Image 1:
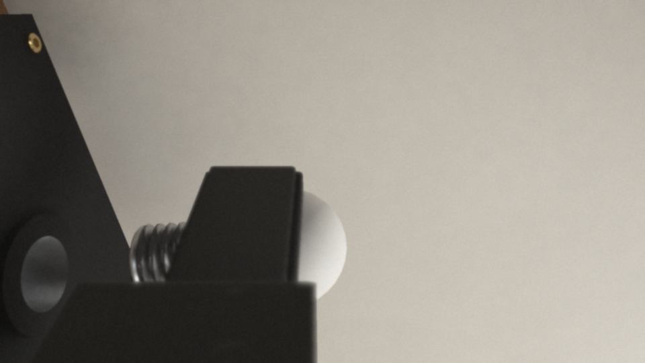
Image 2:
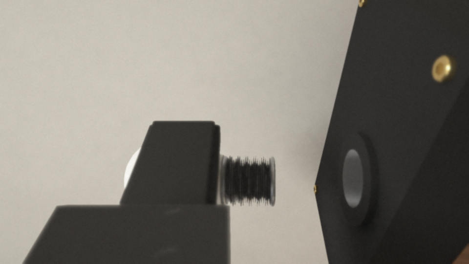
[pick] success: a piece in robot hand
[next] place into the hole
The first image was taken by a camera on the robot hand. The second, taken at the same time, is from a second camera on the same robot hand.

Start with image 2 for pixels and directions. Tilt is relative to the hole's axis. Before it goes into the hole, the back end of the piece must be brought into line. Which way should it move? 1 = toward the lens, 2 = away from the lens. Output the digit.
1
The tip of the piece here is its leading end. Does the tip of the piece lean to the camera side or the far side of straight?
It leans to the camera side, by 2°.
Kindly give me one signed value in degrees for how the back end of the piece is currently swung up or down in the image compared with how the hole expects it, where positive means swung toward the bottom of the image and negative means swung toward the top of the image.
+2°
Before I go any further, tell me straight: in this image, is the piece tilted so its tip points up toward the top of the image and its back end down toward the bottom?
Yes
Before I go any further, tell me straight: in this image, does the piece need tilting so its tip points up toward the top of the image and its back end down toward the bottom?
No
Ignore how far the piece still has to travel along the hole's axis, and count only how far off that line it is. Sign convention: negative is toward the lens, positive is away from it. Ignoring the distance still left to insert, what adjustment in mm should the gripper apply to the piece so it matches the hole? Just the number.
-3
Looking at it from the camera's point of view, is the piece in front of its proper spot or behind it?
behind
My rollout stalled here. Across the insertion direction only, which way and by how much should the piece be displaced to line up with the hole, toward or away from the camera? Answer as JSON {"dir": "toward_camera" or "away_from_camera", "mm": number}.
{"dir": "toward_camera", "mm": 3}
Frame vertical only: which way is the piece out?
Toward the bottom
